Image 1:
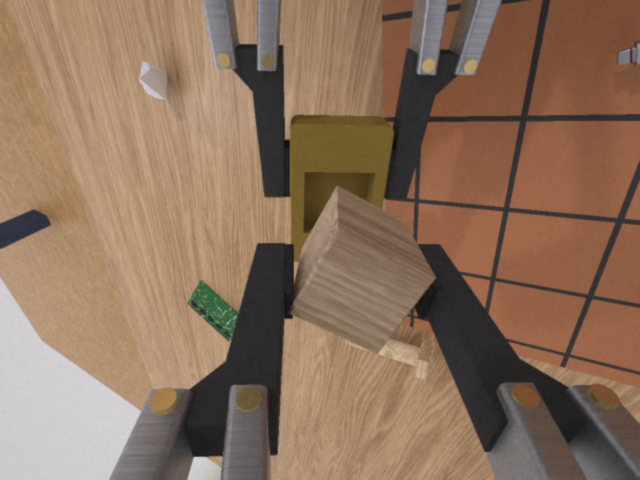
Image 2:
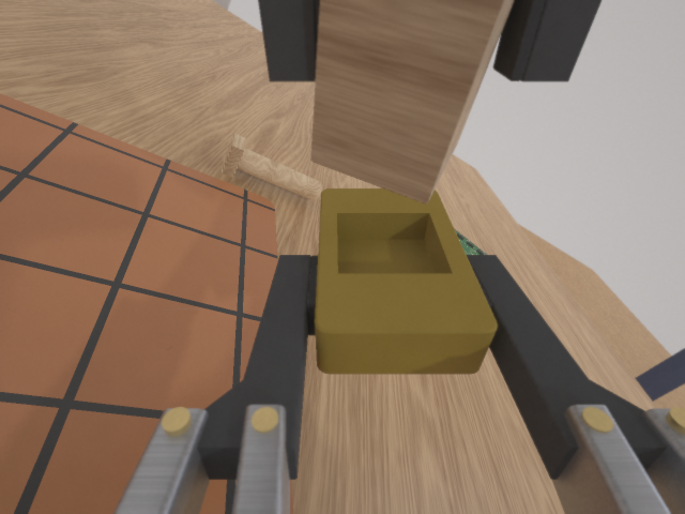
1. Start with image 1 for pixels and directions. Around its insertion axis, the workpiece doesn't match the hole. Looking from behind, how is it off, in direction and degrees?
Clockwise by 26°

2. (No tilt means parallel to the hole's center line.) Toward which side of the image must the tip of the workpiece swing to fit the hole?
Left

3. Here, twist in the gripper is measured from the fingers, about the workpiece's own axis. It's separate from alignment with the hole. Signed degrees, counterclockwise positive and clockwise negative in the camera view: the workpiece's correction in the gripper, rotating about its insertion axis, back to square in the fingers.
26°

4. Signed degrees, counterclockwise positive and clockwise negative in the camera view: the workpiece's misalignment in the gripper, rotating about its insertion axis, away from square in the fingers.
-26°

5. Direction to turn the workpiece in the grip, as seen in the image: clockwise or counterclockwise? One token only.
counterclockwise

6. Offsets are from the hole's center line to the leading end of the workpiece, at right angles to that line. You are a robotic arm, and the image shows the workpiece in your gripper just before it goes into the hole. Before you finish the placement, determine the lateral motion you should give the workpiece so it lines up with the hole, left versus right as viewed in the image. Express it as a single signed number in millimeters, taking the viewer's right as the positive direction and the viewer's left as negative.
-2.9 mm

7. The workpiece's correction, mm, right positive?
-2.9 mm

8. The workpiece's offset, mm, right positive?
2.9 mm

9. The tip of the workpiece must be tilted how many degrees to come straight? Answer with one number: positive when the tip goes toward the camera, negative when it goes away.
+11°

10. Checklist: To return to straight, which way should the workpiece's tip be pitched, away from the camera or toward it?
The tip should be pitched 11° toward the camera.
